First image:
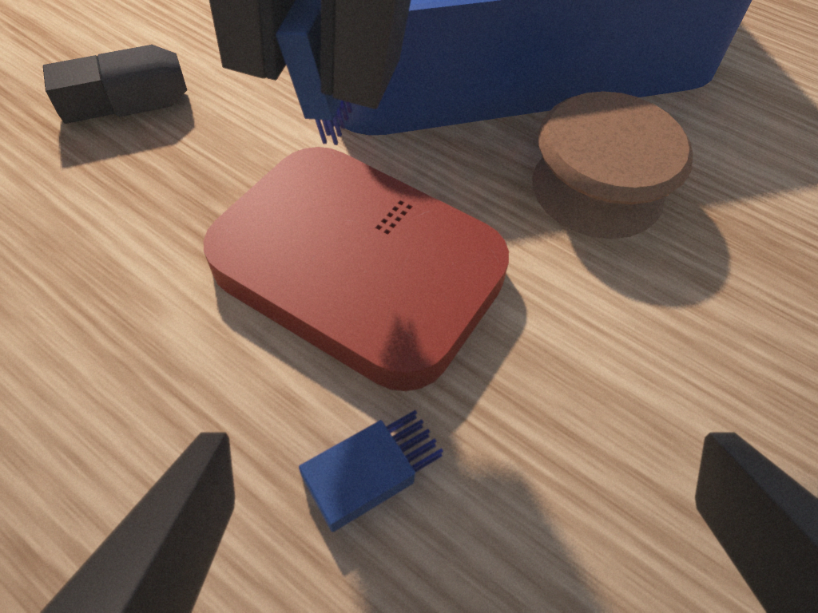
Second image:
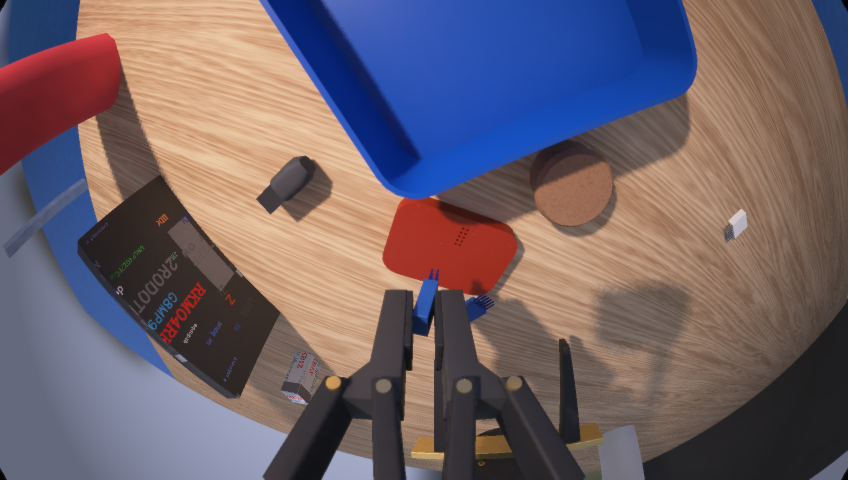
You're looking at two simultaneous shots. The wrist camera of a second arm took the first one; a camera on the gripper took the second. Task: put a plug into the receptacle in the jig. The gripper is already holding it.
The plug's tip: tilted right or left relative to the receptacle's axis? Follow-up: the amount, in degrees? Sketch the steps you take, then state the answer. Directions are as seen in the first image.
Tip at [337, 126]
20 mm back along its center line: [314, 46]
If it were straight, that would be at [331, 44]
The difference has a component of 17.6 px left
At about 5.26 px/mm, that's 17.6 / 5.26 = 3.3 mm
Its back end leans asin(3.3 / 20) = 9° that way, so its tip points right
Final answer: Right, 9°
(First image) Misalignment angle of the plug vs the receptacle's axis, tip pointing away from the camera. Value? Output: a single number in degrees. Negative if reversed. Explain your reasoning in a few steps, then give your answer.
Tip at [337, 126]
20 mm back along its center line: [314, 46]
If it were straight, that would be at [331, 44]
The difference has a component of 0.1 px towards the camera
At about 3.17 px/mm, that's 0.1 / 3.17 = 0.0 mm
Its back end leans asin(0.0 / 20) = 0° that way
Final answer: 0
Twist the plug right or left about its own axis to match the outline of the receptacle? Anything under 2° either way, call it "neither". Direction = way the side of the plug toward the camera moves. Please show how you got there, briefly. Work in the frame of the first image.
Across its tip, its midline runs from [330, 126] to [345, 127]
Matched to the receptacle, that would run from [331, 124] to [343, 129]
So it's rolled about 18° right
Final answer: Left
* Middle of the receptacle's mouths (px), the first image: [394, 217]
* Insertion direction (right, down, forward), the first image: [-0.03, 0.55, 0.83]
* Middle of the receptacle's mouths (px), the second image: [461, 237]
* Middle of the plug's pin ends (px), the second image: [435, 277]
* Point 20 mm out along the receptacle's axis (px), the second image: [462, 261]
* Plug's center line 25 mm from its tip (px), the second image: [421, 321]
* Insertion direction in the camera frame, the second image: [0.08, -0.58, 0.81]
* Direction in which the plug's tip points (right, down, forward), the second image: [0.24, -0.61, 0.76]
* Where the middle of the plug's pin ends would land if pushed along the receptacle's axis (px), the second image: [438, 240]
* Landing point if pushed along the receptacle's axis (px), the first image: [344, 215]
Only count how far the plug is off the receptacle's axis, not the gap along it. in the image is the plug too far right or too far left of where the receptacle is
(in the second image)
too far left
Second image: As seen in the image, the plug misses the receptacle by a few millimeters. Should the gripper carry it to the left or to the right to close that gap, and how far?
To the right, 12.4 mm
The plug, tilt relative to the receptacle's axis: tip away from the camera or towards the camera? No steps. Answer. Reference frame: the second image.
Towards
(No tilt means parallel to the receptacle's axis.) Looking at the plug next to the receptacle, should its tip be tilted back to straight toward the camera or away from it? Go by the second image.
Its tip should be tilted back away from the camera.
